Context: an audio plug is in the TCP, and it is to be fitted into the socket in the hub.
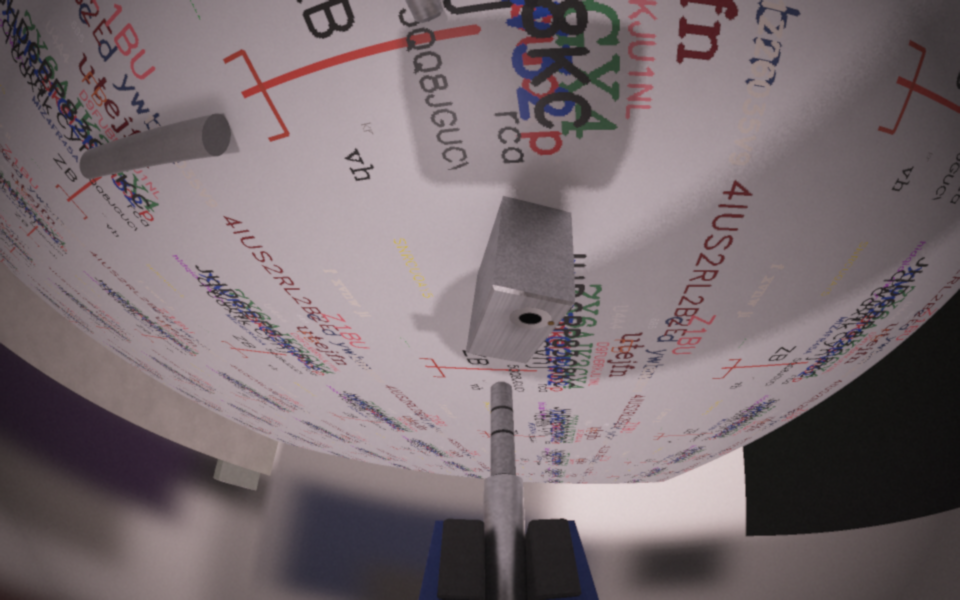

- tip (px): (501, 385)
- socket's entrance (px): (530, 318)
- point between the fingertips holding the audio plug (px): (504, 535)
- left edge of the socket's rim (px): (518, 317)
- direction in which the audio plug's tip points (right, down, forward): [0.01, -0.64, 0.77]
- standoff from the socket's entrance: 15 mm
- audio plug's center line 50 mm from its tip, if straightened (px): (481, 559)
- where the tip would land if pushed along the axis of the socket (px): (505, 339)
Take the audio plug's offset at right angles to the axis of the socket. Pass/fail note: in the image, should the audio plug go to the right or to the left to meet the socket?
To the right
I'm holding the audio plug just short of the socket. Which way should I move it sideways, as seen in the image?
Right.
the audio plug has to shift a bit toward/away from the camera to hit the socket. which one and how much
toward, 14 mm
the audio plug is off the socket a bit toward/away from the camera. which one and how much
away, 14 mm
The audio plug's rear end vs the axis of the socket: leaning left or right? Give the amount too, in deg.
right, 6°
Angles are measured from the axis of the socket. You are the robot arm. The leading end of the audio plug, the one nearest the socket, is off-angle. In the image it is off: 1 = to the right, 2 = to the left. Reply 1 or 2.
2
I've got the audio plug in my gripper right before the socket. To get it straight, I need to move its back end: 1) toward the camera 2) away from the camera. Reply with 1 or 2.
2
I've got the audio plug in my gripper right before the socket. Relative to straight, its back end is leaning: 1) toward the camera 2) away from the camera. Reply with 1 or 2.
1
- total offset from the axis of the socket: 15 mm
